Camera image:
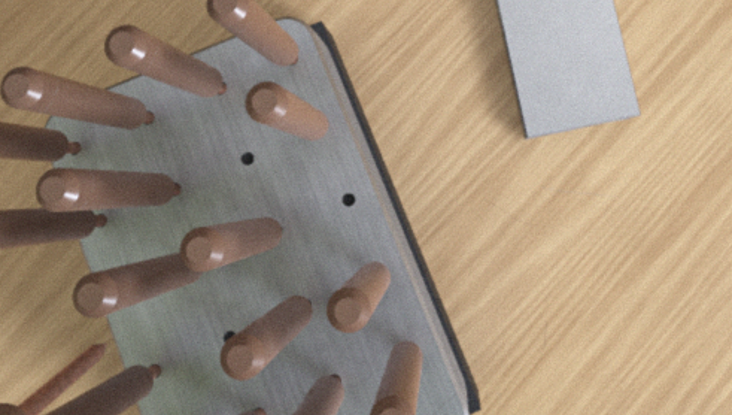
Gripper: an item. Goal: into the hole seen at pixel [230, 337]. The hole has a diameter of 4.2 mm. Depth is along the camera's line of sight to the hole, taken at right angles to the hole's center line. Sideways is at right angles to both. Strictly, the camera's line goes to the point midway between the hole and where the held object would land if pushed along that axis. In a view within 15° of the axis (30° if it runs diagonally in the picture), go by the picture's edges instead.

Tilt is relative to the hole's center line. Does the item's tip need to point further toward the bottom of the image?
Yes

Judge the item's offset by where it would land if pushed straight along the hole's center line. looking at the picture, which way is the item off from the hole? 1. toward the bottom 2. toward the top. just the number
2

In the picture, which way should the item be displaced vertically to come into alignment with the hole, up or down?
Down

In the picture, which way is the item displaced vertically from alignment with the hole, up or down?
Up

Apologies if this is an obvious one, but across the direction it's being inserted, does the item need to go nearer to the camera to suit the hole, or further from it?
nearer

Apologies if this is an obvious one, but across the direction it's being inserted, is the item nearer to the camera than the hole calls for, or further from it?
further
